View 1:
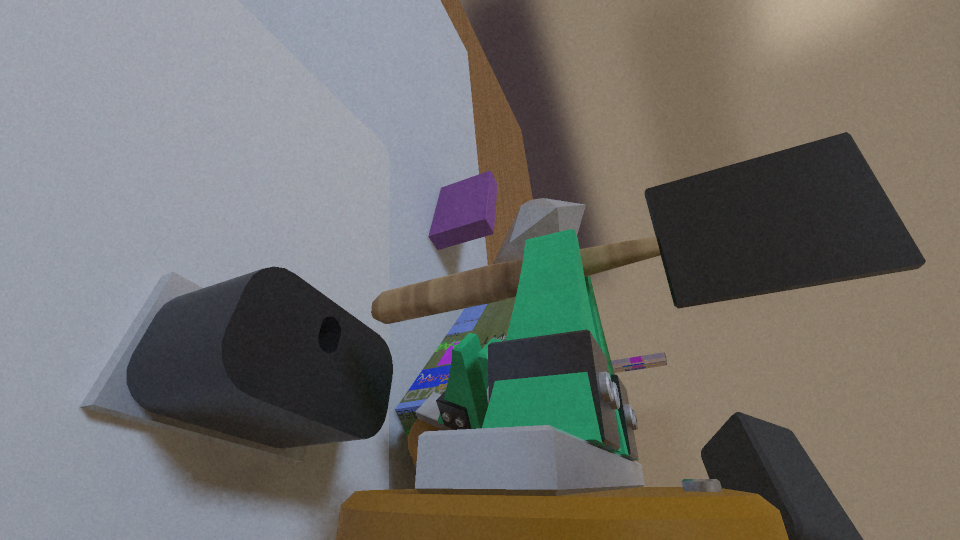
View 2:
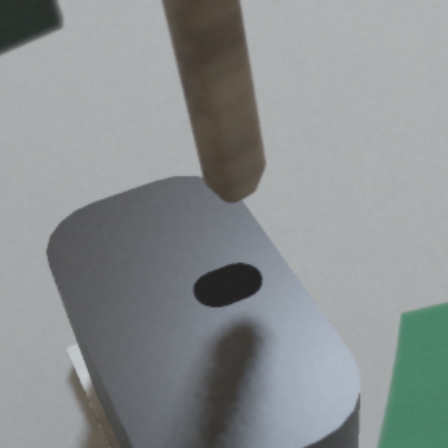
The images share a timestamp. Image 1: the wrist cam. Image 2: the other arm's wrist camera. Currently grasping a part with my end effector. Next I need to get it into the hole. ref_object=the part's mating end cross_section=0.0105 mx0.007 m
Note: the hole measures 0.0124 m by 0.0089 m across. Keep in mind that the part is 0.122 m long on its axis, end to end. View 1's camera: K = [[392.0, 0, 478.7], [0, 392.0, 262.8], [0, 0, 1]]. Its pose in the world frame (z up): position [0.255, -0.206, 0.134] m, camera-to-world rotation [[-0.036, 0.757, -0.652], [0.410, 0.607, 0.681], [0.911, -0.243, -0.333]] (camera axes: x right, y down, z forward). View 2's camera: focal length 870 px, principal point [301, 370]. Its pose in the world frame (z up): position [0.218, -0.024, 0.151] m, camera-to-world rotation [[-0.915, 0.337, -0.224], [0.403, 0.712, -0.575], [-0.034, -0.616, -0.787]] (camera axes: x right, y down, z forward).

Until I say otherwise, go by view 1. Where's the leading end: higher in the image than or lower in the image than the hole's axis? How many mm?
Higher, 4 mm

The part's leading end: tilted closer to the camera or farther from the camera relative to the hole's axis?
Farther

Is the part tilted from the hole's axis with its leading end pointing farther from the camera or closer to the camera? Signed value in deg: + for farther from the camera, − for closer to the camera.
4

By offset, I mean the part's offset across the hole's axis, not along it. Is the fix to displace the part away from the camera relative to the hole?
No

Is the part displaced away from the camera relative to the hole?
Yes

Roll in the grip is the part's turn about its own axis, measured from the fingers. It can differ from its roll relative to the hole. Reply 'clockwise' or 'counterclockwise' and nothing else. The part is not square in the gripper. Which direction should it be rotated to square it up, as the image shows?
clockwise

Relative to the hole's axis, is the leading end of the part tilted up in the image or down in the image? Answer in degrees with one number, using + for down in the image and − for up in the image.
-1

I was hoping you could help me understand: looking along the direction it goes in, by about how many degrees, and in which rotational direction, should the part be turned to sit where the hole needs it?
12° clockwise

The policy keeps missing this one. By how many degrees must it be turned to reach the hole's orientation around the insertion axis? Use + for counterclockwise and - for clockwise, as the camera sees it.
-12°
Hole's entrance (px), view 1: [330, 334]
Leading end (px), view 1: [376, 309]
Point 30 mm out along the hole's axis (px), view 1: [409, 316]
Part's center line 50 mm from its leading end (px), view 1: [526, 275]
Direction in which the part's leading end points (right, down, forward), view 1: [-0.89, 0.23, 0.39]
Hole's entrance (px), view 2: [228, 284]
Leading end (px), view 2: [238, 191]
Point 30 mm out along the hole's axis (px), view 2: [207, 141]
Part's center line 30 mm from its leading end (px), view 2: [203, 11]
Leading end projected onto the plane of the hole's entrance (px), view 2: [248, 271]
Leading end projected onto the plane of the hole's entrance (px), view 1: [330, 320]

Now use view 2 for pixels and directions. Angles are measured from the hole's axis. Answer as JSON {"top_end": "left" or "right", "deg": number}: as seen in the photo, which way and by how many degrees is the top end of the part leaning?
{"top_end": "left", "deg": 4}

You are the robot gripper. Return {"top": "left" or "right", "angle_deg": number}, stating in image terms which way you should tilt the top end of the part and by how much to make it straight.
{"top": "right", "angle_deg": 4}
